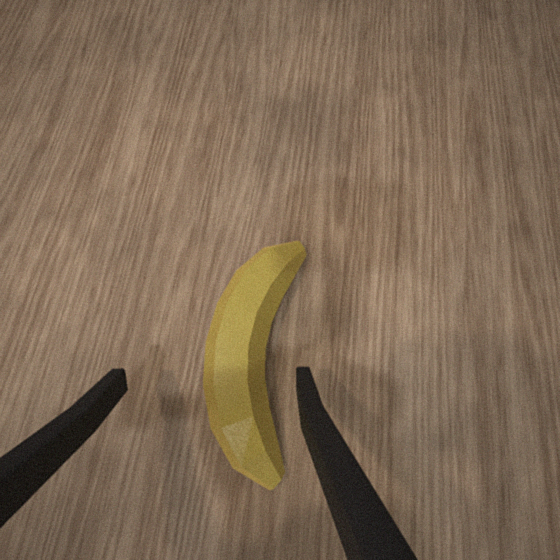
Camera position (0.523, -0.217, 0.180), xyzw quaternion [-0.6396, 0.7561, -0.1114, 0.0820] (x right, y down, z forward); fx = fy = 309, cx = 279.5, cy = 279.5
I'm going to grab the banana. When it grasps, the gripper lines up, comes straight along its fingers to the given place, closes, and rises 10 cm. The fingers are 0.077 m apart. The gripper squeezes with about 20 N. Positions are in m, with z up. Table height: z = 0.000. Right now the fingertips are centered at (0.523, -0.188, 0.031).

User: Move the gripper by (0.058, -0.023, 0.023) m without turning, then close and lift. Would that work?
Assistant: No
